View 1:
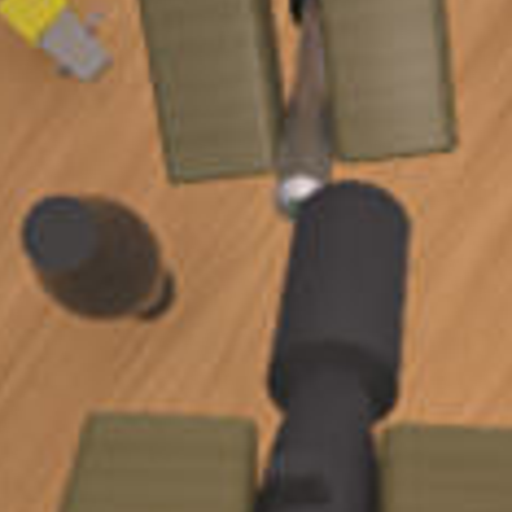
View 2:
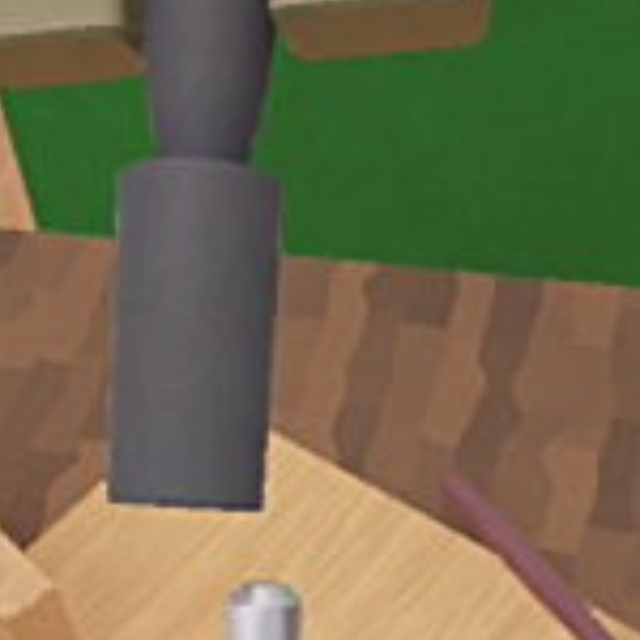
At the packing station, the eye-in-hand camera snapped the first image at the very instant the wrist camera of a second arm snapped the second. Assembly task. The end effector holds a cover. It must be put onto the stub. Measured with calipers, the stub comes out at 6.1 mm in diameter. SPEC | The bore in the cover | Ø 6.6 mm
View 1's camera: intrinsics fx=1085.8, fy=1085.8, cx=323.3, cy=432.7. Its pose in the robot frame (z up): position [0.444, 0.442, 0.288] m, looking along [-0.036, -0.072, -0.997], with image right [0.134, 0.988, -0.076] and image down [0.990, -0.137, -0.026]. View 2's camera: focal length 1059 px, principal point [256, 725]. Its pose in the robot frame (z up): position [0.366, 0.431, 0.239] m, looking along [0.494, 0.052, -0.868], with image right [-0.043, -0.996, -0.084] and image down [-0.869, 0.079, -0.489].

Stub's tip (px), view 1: [300, 209]
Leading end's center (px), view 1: [352, 226]
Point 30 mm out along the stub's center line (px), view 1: [276, 403]
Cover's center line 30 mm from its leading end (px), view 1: [324, 455]
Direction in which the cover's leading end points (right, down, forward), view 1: [0.10, -0.75, 0.65]
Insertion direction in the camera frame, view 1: [0.05, -0.70, 0.71]
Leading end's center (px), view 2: [185, 508]
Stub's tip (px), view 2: [263, 583]
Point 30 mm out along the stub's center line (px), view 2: [267, 151]
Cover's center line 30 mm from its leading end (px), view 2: [207, 67]
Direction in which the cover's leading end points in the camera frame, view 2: [-0.06, 0.98, 0.19]
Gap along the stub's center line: 0.0057 m
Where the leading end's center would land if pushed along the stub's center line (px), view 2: [185, 583]
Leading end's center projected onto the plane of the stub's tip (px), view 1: [354, 195]
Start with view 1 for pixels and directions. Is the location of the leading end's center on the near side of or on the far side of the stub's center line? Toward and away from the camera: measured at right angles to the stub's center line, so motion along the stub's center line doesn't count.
Near side
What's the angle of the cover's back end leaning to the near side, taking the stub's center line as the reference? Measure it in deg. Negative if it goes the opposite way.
-5
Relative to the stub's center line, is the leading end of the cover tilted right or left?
Right
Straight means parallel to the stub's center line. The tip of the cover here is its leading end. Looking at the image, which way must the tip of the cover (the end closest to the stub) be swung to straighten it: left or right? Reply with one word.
left
